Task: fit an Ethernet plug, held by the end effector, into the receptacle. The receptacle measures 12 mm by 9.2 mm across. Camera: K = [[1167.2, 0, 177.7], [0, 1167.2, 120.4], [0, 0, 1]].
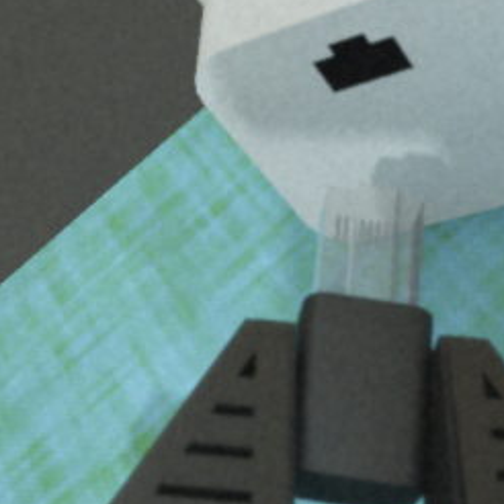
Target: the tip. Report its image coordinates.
[371, 204]

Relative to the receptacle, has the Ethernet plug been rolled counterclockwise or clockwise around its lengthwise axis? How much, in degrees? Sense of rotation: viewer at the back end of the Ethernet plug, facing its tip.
clockwise, 34°

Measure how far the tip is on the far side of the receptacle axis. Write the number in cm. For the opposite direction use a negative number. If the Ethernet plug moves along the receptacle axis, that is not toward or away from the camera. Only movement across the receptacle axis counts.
0.0

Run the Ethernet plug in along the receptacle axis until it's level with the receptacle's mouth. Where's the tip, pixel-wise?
[368, 63]

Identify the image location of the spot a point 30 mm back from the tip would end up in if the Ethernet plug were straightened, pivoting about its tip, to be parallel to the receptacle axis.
[375, 431]

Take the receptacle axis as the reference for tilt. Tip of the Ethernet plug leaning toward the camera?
Yes

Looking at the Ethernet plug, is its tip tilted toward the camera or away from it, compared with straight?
toward

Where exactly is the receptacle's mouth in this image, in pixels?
[362, 65]

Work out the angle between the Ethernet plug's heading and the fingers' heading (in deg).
13°

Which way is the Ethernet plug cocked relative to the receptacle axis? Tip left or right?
right
